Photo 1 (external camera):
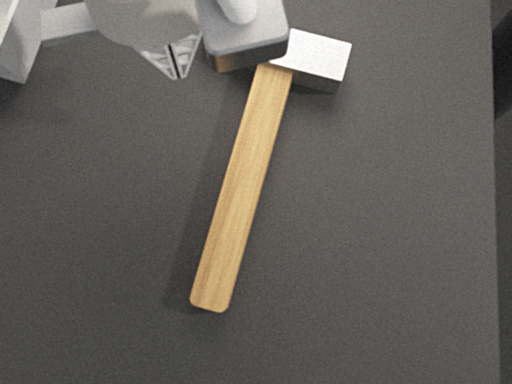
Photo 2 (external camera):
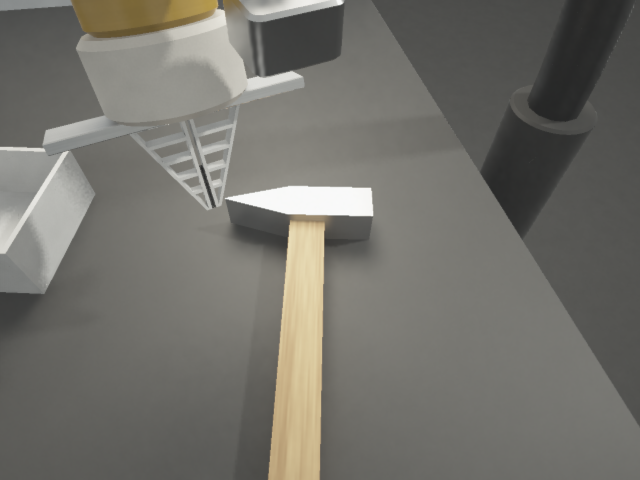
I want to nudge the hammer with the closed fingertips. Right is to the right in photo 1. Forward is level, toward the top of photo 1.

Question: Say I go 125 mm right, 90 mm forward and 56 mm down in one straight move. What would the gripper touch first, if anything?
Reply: Nothing
